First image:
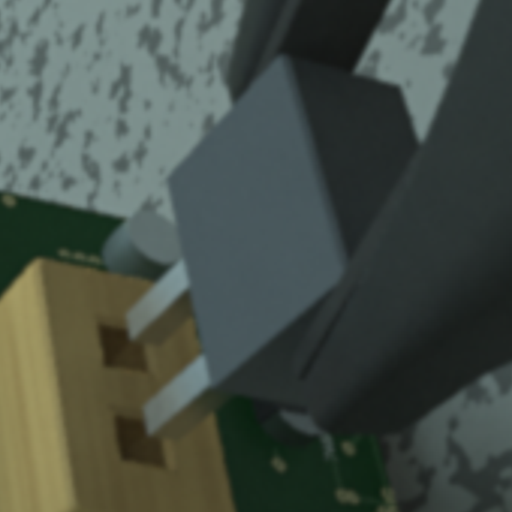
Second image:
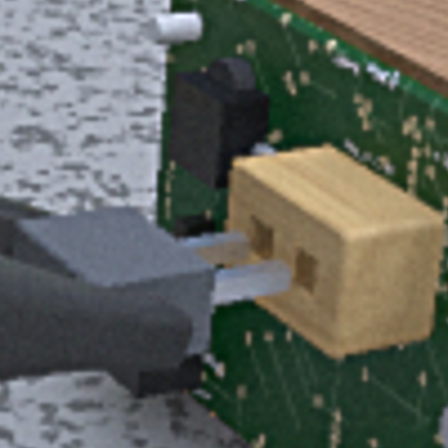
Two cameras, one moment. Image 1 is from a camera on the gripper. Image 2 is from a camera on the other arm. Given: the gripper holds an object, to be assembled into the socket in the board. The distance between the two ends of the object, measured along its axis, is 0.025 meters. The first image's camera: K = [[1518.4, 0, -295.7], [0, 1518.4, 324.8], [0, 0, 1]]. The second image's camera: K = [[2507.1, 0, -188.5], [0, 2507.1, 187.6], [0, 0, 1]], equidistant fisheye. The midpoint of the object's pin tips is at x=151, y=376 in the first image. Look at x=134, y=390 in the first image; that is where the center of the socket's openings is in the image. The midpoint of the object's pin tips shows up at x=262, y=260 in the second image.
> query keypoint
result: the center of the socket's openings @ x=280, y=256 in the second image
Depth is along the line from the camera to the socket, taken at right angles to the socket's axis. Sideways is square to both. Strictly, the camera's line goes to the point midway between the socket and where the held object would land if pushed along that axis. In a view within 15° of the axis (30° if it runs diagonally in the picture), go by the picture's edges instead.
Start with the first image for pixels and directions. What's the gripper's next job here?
It's lined up and straight, so slide it straight in.

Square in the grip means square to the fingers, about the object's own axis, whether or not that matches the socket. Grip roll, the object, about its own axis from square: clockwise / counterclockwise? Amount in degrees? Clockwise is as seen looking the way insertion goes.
0°
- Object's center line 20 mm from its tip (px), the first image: x=328, y=216
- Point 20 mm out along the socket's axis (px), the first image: x=305, y=236
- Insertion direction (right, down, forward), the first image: [-0.32, 0.52, 0.79]
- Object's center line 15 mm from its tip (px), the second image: x=136, y=281
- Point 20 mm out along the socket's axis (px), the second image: x=112, y=285
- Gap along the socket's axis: 2 mm
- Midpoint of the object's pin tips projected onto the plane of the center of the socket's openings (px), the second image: x=280, y=256
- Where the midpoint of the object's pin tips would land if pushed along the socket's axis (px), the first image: x=134, y=390
